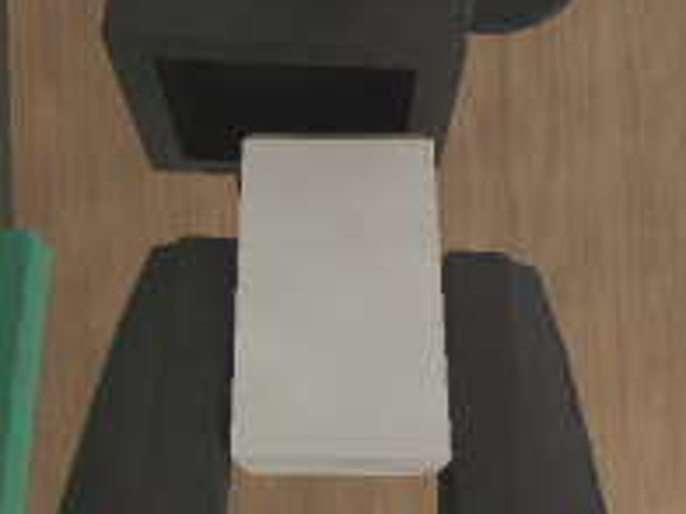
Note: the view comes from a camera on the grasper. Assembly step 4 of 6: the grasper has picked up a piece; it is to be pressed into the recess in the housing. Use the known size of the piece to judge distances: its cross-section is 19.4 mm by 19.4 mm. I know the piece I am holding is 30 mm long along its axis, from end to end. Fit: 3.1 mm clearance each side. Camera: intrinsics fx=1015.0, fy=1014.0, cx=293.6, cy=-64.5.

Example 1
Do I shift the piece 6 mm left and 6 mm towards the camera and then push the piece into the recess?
No. Tilt the piece's rear end 3° left and 5° towards the camera, pivoting on its tip. Then make that move, and slide it straight in.

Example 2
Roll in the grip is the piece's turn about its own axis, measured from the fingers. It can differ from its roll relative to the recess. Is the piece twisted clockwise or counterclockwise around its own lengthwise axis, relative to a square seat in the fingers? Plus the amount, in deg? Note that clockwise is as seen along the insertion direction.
0°

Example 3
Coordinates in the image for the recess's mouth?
(287, 119)

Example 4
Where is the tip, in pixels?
(337, 160)

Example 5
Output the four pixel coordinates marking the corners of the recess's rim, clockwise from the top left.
(152, 57), (417, 69), (401, 170), (183, 159)

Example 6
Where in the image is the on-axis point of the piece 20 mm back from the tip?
(338, 354)

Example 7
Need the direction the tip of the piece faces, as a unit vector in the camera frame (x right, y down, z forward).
[0.01, -0.87, 0.49]

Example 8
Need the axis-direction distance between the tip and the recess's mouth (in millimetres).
2

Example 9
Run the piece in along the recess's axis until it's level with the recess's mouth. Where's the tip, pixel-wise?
(337, 146)
